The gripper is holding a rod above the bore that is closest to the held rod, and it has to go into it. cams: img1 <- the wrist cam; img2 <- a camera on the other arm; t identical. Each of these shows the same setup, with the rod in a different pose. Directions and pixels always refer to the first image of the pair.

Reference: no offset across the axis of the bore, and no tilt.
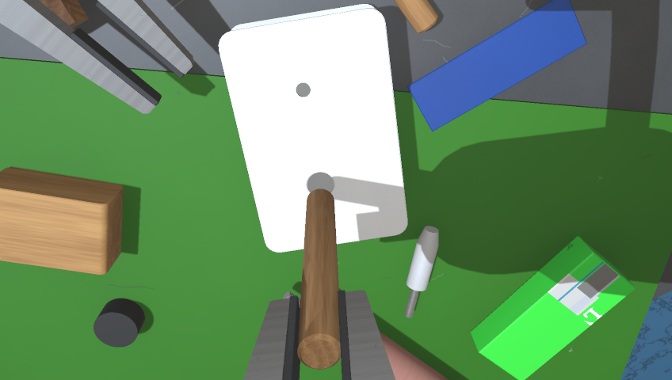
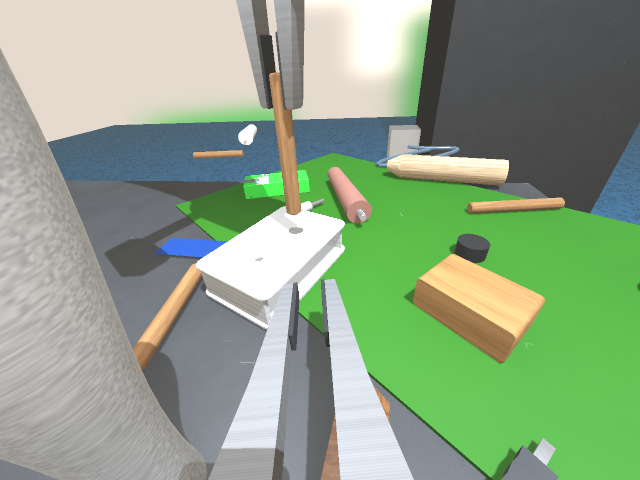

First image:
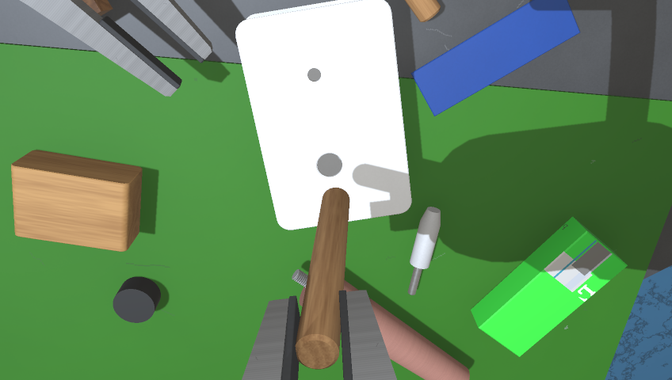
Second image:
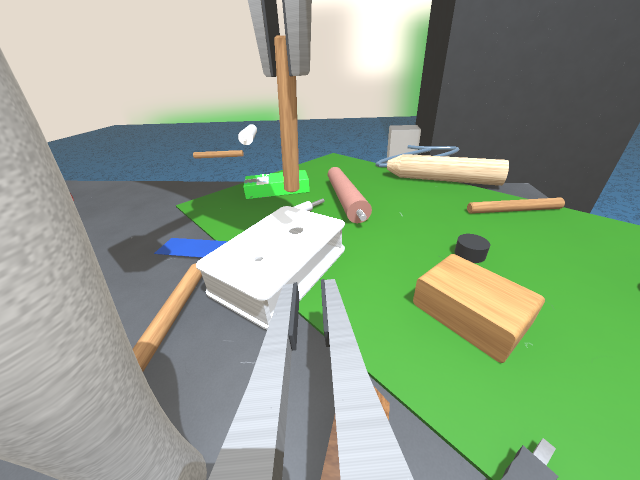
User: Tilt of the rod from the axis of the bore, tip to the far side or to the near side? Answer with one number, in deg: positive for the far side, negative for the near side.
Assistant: 0
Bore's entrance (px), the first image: [329, 165]
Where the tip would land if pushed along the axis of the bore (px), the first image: [334, 169]
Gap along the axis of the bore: 29.4 mm

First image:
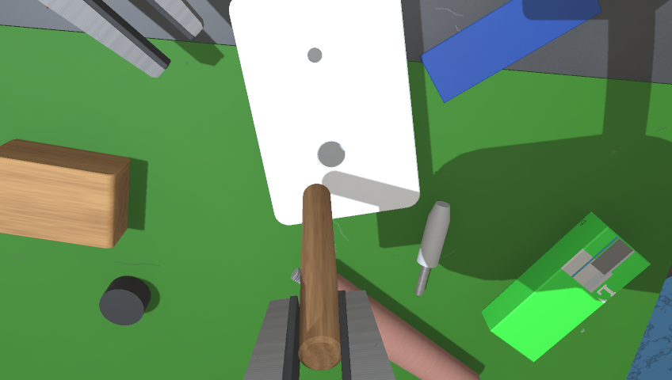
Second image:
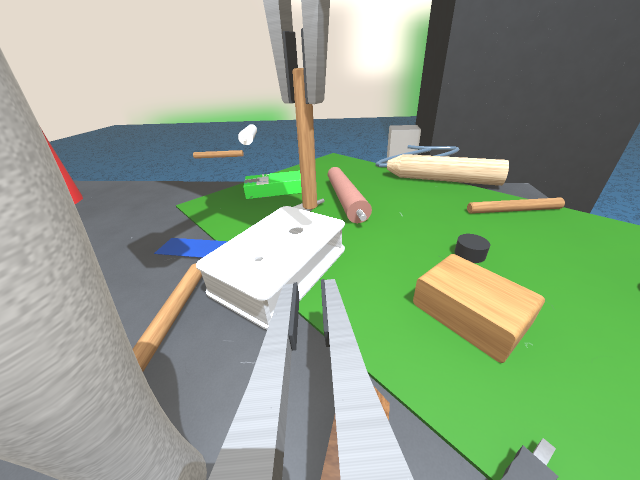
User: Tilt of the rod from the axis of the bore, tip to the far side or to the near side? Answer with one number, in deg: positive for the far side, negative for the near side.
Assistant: -2
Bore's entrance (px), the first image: [331, 154]
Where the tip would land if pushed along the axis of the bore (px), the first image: [317, 179]
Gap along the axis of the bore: 15.4 mm

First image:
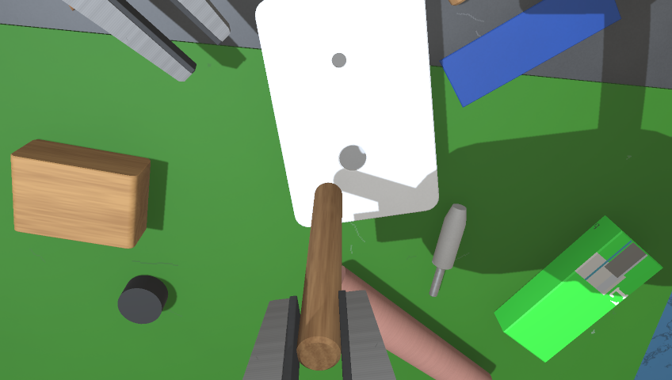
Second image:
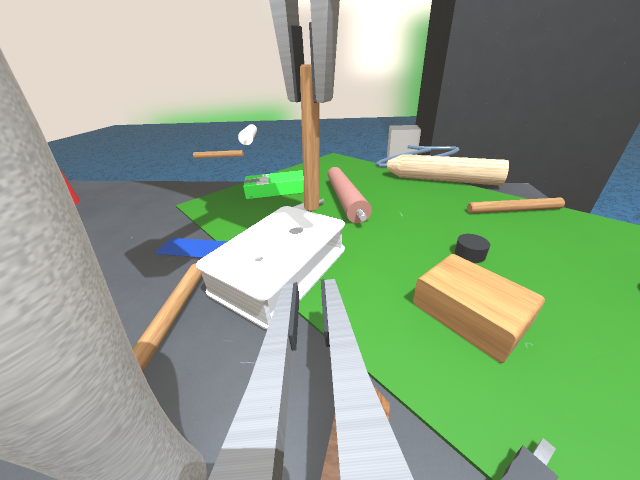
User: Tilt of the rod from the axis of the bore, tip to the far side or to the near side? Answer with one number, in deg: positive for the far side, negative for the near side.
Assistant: -2
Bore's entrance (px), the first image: [352, 158]
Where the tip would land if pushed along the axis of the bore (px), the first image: [327, 176]
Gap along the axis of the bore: 16.8 mm
